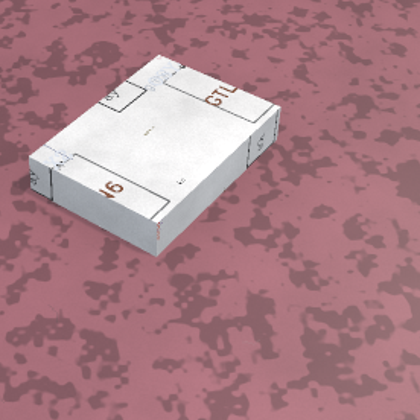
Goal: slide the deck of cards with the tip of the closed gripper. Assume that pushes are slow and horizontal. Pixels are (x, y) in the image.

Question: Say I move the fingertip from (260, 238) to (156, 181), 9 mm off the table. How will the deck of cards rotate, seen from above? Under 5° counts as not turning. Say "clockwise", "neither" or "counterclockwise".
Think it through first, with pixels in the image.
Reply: In the image, it goes mostly left.
The center of mass is at (157, 147).
The push's line passes below the center of mass.
Pushing left, below the center of mass, turns it clockwise.
Answer: clockwise
